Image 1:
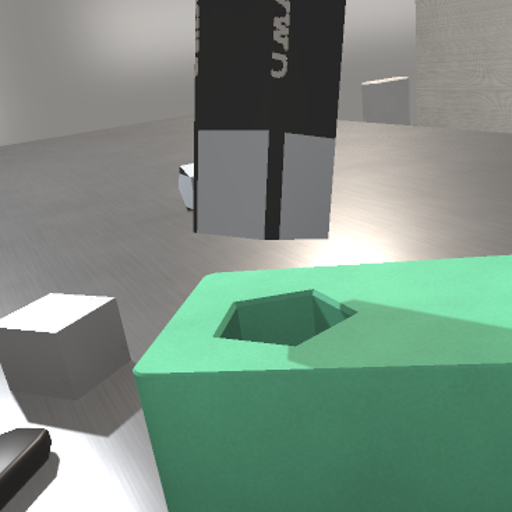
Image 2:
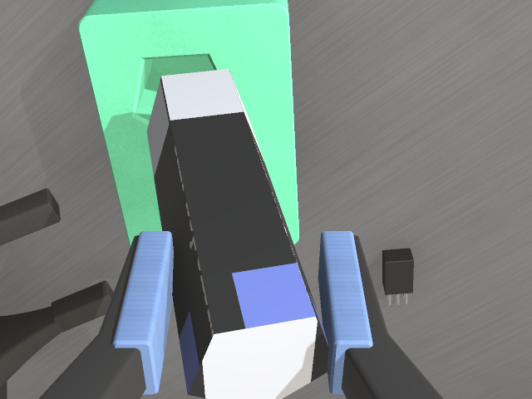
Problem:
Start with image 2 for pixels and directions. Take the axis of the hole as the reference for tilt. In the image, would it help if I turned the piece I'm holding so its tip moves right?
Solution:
Yes
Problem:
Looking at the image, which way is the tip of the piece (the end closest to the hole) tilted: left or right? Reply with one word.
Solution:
left
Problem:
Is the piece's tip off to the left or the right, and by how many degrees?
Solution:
The left, 14°
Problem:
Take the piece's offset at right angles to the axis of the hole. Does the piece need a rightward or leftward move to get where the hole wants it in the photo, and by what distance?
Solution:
Leftward, 5.1 mm
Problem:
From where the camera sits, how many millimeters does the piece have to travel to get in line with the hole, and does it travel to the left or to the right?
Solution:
5.1 mm, to the left
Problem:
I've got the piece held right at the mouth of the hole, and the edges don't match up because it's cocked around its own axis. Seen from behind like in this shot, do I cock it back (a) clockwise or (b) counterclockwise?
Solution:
b
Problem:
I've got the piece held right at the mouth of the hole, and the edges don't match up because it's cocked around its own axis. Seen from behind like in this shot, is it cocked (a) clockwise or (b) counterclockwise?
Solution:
a
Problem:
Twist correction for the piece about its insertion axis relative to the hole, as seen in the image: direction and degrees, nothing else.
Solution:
counterclockwise 4°
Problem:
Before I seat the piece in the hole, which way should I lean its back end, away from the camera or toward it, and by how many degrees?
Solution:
Toward the camera, by 4 degrees.
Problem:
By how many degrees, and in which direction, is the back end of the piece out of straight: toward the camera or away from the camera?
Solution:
4°, away from the camera
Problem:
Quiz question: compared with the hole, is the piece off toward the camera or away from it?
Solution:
Toward it
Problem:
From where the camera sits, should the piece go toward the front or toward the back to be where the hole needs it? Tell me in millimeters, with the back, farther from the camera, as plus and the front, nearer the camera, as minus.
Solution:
+5.8 mm
